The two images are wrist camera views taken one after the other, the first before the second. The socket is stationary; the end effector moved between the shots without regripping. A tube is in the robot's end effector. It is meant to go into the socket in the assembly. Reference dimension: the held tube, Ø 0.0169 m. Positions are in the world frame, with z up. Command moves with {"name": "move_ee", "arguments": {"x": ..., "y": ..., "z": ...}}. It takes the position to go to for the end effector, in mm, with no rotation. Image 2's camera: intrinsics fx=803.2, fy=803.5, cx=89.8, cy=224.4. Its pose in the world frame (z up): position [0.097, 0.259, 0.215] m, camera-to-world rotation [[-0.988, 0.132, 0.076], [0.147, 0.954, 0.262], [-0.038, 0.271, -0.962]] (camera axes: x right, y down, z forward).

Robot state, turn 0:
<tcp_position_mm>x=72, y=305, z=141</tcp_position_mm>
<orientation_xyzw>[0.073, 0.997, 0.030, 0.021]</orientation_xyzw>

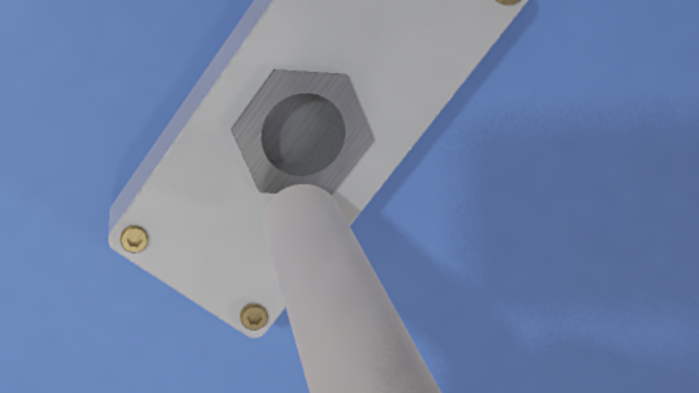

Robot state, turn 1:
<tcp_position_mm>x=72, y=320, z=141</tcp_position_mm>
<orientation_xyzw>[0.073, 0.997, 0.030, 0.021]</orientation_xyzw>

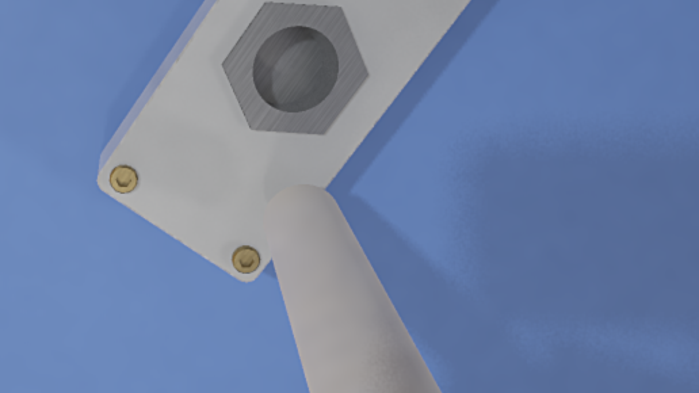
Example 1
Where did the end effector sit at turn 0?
x=72, y=305, z=141
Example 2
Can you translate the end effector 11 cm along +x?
{"name": "move_ee", "arguments": {"x": 182, "y": 320, "z": 141}}
